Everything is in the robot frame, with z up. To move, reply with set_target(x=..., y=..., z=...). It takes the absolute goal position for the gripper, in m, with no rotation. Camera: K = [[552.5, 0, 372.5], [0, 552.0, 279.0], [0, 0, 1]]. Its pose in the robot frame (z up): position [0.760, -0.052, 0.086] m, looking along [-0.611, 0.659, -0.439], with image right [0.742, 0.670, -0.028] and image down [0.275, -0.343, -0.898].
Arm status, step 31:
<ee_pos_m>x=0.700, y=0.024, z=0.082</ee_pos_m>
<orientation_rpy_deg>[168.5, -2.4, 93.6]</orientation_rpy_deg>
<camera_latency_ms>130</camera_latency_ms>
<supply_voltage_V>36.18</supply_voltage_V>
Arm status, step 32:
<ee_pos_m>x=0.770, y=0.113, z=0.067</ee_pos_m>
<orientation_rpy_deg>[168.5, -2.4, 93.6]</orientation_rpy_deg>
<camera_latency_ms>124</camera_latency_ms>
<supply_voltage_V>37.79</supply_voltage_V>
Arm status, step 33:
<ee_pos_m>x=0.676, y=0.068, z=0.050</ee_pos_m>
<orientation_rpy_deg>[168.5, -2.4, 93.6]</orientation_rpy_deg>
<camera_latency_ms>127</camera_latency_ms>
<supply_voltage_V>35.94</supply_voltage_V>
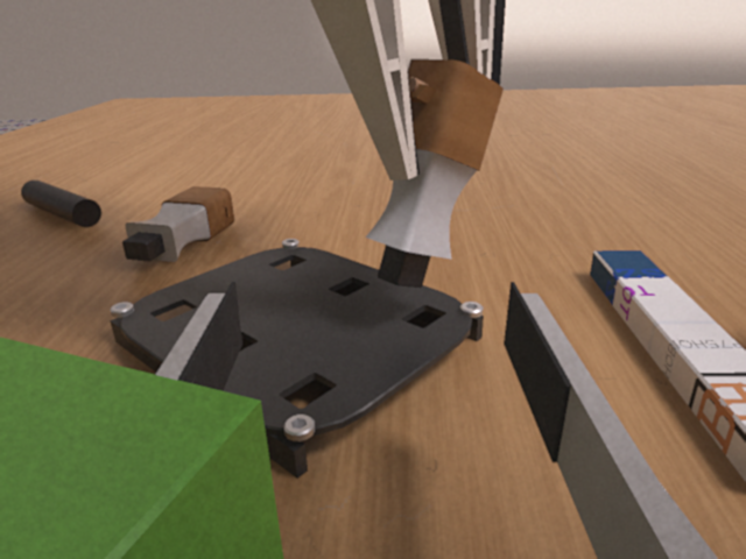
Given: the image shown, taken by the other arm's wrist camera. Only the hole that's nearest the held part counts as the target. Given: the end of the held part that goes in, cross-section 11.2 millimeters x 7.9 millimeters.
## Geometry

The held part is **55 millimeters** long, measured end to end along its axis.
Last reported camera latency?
127 ms
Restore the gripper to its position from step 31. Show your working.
Now at x=0.676, y=0.068, z=0.050
Move by x=0.024, y=-0.044, z=0.032
x: 0.676 + 0.024 = 0.700
y: 0.068 - 0.044 = 0.024
z: 0.050 + 0.032 = 0.082
So: set_target(x=0.700, y=0.024, z=0.082)
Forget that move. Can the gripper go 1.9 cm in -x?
set_target(x=0.657, y=0.068, z=0.050)
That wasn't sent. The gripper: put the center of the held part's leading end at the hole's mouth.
set_target(x=0.678, y=0.076, z=0.037)
